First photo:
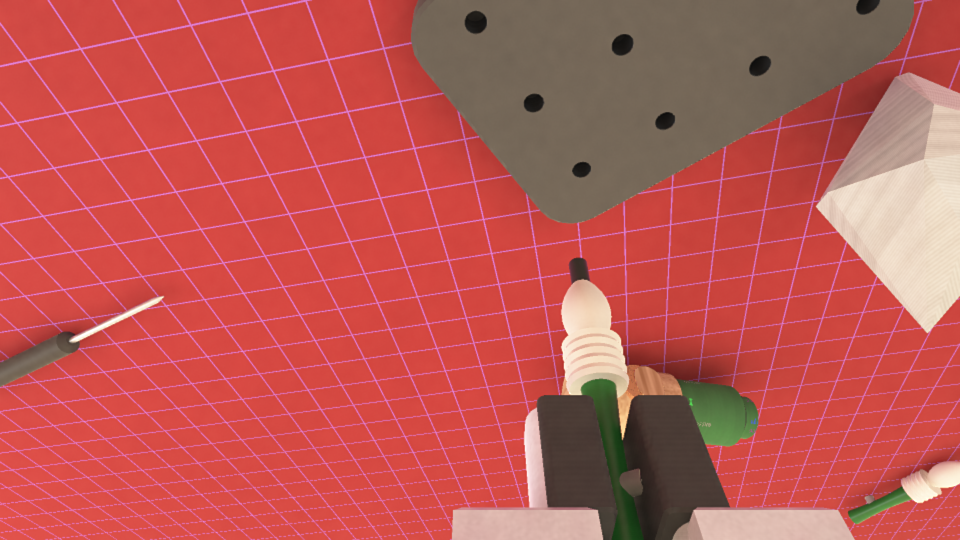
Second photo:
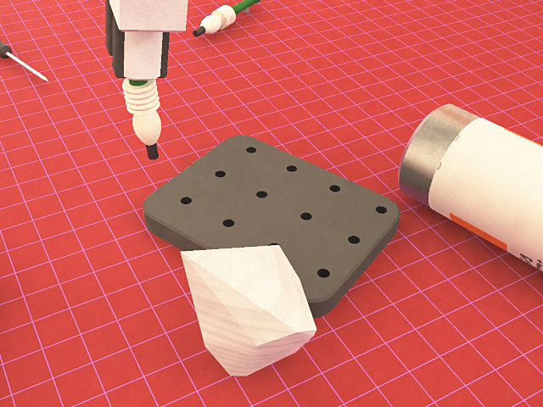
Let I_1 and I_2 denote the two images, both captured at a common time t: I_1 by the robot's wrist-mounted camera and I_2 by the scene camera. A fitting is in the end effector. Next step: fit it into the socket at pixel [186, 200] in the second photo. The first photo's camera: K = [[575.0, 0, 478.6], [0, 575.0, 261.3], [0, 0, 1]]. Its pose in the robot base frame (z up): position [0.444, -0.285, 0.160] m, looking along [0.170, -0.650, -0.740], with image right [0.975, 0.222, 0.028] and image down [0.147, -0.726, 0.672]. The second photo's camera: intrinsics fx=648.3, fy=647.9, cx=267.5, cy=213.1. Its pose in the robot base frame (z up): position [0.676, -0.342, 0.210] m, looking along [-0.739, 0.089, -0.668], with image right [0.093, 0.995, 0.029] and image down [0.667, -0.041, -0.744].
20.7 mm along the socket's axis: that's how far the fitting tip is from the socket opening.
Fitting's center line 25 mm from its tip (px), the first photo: (593, 360)
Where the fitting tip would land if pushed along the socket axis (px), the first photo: (564, 205)
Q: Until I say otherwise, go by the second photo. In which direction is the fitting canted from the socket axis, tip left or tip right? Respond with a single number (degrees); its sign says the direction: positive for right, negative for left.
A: 3.9
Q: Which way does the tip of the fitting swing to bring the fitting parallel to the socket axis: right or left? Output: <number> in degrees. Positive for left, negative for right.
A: 3.9
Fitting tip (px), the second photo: (153, 156)
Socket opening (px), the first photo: (581, 169)
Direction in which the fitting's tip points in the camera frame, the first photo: [0.00, -0.72, 0.70]
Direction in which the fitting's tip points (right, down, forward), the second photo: [0.04, 0.75, 0.66]
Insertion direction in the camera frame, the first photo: [-0.03, -0.67, 0.74]
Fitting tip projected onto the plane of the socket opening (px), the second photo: (158, 200)
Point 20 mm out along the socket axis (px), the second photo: (183, 158)
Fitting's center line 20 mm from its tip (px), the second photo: (144, 109)
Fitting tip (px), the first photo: (577, 263)
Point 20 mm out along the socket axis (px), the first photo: (597, 224)
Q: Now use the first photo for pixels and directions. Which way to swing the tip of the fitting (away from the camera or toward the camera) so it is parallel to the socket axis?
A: Away
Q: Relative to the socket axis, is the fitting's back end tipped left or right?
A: Left
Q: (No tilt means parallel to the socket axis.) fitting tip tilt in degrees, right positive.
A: 2.7
